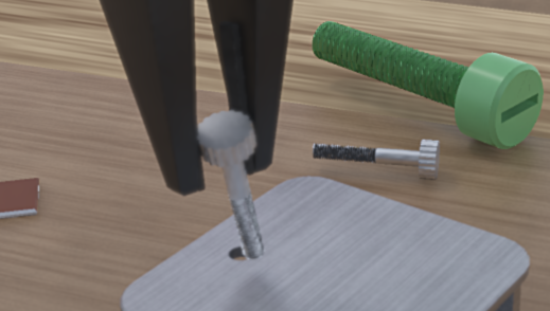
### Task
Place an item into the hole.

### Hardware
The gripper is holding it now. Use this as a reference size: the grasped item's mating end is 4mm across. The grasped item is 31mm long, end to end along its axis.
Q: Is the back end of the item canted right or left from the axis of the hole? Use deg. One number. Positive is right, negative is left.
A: -7

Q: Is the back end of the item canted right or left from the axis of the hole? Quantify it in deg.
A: Left, 7 deg

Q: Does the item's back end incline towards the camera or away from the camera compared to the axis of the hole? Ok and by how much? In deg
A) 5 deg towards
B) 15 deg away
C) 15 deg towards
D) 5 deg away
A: C

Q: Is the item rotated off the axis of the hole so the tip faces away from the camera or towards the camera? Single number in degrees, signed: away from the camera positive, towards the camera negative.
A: 15

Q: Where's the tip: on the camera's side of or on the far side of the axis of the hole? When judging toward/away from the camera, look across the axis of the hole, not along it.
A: Camera's side

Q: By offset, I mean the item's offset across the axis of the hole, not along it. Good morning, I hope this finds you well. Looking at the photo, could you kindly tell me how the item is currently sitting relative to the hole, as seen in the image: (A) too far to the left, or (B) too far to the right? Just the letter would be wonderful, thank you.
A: B
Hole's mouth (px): (241,253)
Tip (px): (254,252)
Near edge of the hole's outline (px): (241,260)
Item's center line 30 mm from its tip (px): (224,134)
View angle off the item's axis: 42 deg
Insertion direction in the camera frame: [0.03, 0.91, 0.41]
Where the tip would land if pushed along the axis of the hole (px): (255,268)
